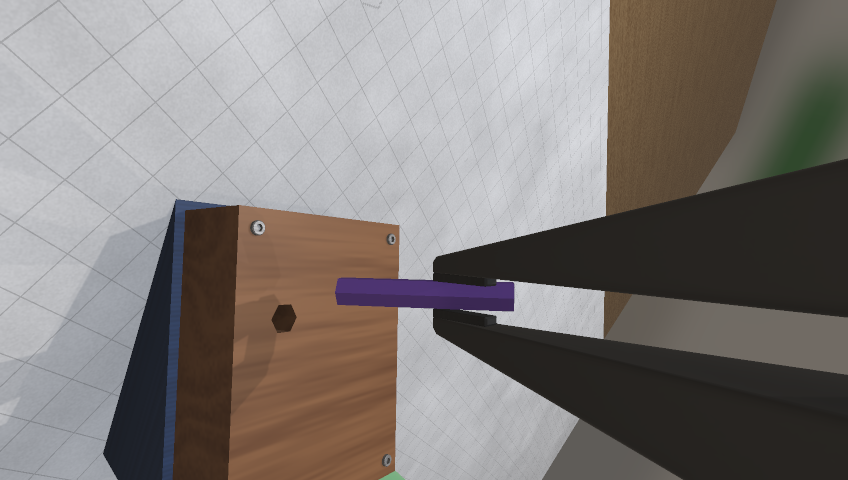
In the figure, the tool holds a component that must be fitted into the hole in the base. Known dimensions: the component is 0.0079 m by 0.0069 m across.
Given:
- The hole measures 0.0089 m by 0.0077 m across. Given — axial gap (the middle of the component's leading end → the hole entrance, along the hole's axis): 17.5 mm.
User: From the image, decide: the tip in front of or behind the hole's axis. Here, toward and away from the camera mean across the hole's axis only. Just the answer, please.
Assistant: Behind
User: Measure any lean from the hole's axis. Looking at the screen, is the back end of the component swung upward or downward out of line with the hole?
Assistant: upward
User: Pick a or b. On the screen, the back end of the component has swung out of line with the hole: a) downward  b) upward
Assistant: b
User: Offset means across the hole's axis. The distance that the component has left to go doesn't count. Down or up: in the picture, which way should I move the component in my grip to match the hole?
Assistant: down
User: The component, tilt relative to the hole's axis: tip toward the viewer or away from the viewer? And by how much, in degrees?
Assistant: Toward, 26°
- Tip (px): (339, 290)
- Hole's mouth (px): (284, 318)
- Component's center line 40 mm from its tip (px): (492, 296)
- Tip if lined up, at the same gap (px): (328, 323)
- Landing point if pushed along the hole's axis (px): (295, 288)
